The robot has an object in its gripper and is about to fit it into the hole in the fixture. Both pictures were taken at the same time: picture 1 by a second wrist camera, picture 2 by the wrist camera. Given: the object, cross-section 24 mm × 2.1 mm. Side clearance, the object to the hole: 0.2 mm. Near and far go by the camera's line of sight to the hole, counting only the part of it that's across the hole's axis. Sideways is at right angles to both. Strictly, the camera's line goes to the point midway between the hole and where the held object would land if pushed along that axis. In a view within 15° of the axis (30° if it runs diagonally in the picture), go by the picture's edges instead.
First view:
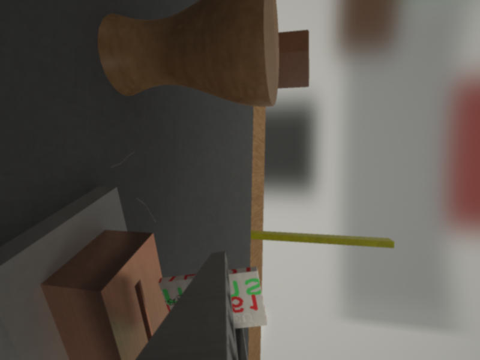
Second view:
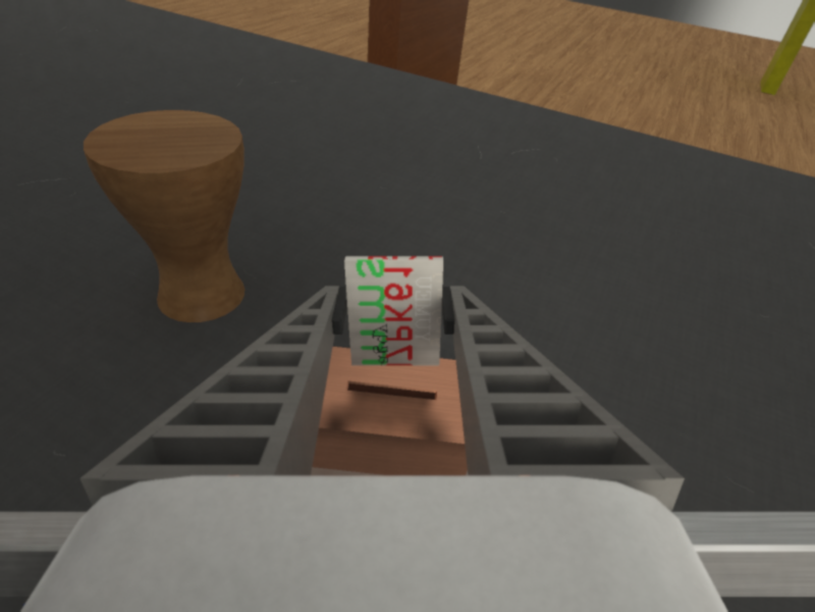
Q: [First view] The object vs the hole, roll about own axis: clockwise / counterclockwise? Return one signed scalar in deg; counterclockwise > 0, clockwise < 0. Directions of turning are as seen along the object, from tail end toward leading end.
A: 4
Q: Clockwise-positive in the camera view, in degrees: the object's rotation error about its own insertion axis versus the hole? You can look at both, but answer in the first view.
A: -4°
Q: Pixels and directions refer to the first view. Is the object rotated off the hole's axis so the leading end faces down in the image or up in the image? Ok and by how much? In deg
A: down, 12 deg
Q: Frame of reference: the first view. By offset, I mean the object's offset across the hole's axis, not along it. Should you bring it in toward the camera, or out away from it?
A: In toward the camera
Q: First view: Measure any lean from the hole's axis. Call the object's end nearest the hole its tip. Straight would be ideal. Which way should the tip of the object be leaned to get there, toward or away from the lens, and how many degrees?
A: Away from the lens, 3°
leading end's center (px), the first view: (168, 307)
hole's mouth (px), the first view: (144, 313)
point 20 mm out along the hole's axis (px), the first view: (201, 320)
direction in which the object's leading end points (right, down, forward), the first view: [-0.99, 0.14, 0.09]
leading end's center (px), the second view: (395, 364)
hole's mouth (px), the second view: (391, 390)
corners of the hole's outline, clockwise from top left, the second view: (348, 382), (435, 391), (435, 398), (347, 389)
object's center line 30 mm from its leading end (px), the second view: (394, 265)
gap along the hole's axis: 6.8 mm
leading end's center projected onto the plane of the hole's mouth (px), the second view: (393, 380)
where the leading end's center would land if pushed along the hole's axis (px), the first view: (150, 305)
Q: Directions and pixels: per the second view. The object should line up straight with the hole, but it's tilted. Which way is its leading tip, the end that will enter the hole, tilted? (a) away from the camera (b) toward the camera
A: b
